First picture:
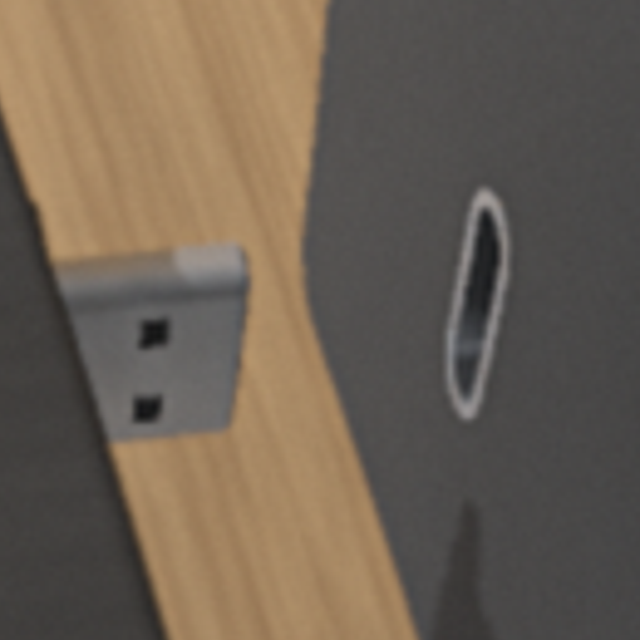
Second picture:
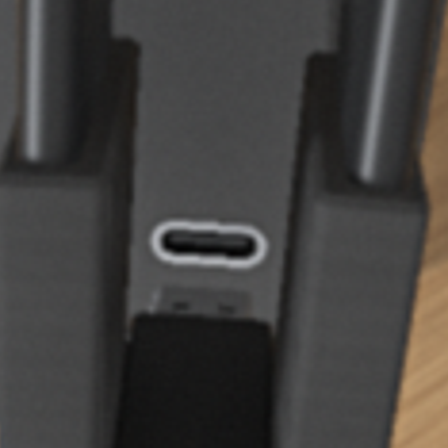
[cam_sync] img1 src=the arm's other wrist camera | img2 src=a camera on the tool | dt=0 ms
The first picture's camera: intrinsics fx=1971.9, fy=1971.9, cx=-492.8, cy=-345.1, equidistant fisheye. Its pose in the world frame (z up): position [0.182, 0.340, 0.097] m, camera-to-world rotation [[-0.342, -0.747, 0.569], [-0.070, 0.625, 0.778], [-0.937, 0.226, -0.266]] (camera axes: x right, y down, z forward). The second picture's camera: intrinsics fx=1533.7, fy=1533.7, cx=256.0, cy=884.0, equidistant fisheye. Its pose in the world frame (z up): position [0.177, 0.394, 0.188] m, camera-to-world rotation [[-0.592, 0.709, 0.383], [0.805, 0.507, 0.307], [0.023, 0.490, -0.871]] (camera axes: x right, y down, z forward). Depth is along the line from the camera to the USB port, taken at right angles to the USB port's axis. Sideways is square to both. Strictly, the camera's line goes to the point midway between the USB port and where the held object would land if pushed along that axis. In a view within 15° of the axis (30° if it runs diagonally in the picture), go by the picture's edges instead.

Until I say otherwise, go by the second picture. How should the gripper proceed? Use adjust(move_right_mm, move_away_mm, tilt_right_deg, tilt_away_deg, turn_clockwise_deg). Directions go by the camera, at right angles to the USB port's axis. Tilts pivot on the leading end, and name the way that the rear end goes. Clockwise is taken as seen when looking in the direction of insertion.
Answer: adjust(0.0, 0.0, 0, 0, 0)
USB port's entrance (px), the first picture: x=477, y=307
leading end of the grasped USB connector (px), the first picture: x=236, y=338
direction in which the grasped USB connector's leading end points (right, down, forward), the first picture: [0.99, -0.07, -0.13]
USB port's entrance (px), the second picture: x=208, y=243
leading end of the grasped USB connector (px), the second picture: x=204, y=298
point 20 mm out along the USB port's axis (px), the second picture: x=199, y=373
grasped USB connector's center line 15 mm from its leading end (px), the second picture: x=195, y=404
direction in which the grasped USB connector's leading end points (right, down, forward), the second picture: [0.02, -0.81, 0.59]
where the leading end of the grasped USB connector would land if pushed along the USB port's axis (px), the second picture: x=208, y=243
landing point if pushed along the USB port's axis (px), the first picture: x=477, y=306

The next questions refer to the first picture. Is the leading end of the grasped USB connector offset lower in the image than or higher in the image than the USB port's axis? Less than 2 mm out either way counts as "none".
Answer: none
